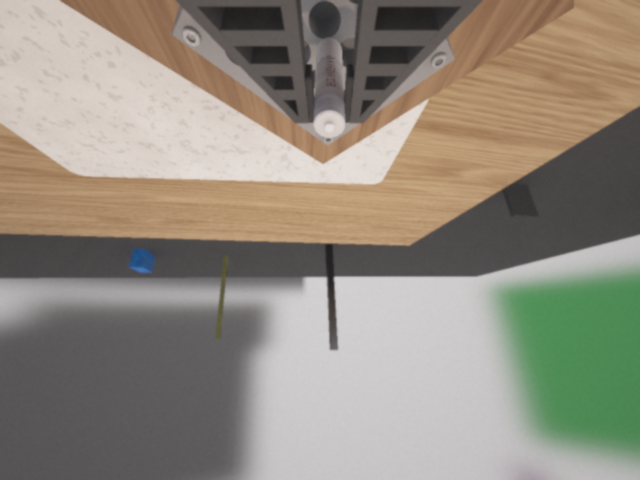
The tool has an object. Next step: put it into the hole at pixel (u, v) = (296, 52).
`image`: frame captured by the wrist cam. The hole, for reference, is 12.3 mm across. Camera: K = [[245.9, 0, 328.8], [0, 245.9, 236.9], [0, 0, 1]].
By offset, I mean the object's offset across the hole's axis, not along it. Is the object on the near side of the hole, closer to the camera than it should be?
Yes
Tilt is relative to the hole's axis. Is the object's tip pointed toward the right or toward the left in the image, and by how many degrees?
Toward the right, 3°
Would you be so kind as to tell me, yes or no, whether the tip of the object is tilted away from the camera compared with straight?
Yes
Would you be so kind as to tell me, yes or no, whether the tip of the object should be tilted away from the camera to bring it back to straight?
No
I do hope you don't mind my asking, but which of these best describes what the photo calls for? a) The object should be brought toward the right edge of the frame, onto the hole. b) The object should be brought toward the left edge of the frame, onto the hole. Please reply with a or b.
b
